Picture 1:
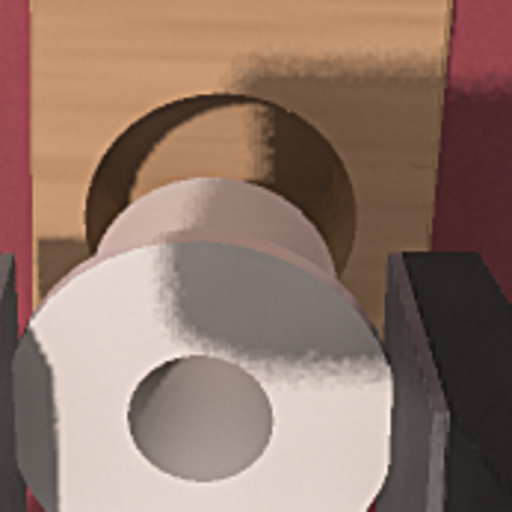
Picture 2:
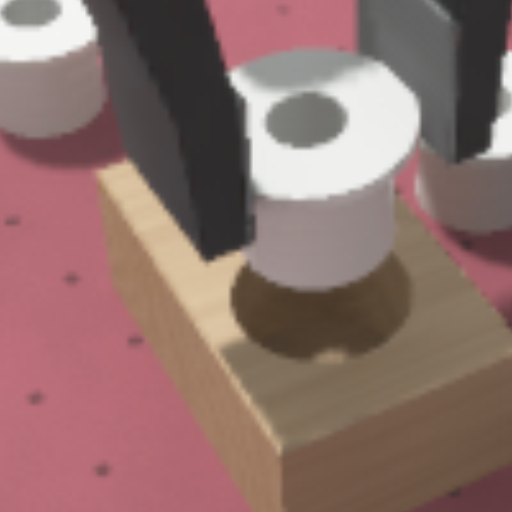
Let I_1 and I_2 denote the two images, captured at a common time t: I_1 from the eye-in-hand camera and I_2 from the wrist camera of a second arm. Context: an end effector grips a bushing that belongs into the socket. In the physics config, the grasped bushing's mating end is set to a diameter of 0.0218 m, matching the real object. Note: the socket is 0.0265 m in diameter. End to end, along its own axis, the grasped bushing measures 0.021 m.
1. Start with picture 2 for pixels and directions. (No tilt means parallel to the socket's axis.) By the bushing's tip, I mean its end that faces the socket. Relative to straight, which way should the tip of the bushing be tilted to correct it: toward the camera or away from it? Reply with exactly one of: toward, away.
toward

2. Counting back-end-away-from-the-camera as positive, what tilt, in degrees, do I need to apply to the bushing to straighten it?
2 degrees

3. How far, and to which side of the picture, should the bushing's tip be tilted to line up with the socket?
3° to the left

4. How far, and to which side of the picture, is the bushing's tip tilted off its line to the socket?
3° to the right

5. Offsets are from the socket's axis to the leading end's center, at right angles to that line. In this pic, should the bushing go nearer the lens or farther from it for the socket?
Farther
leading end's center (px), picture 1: (213, 291)
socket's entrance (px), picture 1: (220, 221)
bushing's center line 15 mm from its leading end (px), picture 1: (204, 380)
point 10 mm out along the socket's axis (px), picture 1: (222, 267)
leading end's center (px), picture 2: (317, 231)
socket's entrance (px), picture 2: (322, 293)
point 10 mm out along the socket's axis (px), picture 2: (320, 244)
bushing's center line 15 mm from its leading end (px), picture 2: (309, 152)
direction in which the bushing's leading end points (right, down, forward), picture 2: [0.02, 0.71, 0.70]
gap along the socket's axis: 13.3 mm
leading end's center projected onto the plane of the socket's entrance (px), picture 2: (319, 298)
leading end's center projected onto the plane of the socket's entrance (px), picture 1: (212, 227)
